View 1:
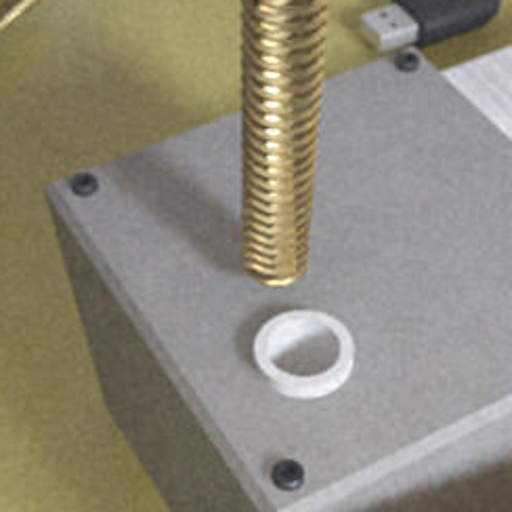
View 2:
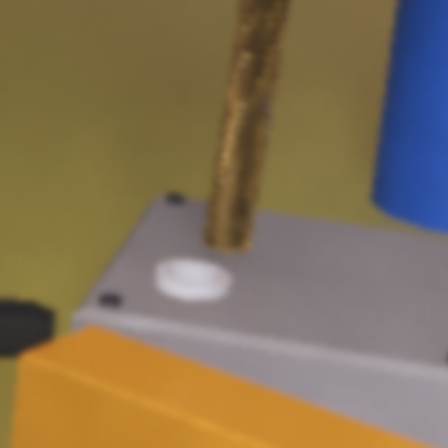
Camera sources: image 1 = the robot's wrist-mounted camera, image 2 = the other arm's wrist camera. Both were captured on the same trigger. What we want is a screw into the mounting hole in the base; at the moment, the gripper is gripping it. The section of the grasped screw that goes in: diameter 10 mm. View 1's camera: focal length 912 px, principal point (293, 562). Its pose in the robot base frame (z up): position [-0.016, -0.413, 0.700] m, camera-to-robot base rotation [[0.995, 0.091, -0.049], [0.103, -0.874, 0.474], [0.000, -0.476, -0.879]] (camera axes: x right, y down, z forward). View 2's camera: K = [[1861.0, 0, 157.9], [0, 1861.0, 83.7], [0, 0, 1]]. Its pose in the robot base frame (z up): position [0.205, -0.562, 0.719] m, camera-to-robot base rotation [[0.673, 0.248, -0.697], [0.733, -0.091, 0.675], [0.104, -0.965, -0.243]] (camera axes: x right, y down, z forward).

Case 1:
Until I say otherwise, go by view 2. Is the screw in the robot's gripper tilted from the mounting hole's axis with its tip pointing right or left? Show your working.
Tip at (226, 244)
30 mm back along its center line: (249, 98)
If it were straight, that would be at (244, 96)
The difference has a component of 5.6 px right
At about 5.28 px/mm, that's 5.6 / 5.28 = 1.1 mm
Its tail end leans asin(1.1 / 30) = 2° that way, so its tip points left
=> Left
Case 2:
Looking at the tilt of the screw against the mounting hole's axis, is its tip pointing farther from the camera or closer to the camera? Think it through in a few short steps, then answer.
If it were straight, the screw would be seen about 71° from end-on
It's seen about 69° from end-on
Its tail end leans 71 - 69 = 2° closer to the camera, so its tip points farther from the camera
=> Farther
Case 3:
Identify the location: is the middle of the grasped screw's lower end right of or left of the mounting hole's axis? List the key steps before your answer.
Tip at (226, 244), mounting hole at (193, 273)
Gap along the axis ≈ 1.5 mm
Pushed straight in, it lands at (225, 252)
Its miss has a component of 29.4 px right
Scale that way ≈ 5.25 px/mm
Offset = 29.4 / 5.25 = 5.6 mm
=> Right
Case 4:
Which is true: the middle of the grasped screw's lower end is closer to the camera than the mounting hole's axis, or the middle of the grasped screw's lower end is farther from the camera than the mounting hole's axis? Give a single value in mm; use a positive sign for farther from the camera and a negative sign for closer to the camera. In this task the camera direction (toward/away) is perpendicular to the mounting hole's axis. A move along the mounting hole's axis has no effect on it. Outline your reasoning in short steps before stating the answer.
View 2: tip at (226, 244), mounting hole at (193, 273)
View 1: tip at (274, 263), mounting hole at (303, 347)
Let g be the gap along the axis, d the offset away from view 2's camera, and s the offset to the right in view 2
s ≈ 5.6 mm
In view 2 it looks 6.2 mm out along the axis: 0.94 g + 0.34 d = 6.2
In view 1 it looks -4.6 mm across the axis (right is positive): -0.62 d + 0.78 s = -4.6
Solving: g = 1.4 mm, d = 14.5 mm
=> 14.5
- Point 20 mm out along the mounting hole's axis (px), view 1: (305, 235)
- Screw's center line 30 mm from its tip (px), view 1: (281, 70)
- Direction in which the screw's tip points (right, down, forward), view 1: [-0.05, 0.47, 0.88]
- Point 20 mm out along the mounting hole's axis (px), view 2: (205, 171)
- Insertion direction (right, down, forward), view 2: [-0.10, 0.96, 0.24]
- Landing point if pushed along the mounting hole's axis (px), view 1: (274, 271)
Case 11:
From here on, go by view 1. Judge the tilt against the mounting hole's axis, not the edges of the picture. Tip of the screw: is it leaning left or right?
Left.
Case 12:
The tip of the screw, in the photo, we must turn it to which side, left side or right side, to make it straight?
right
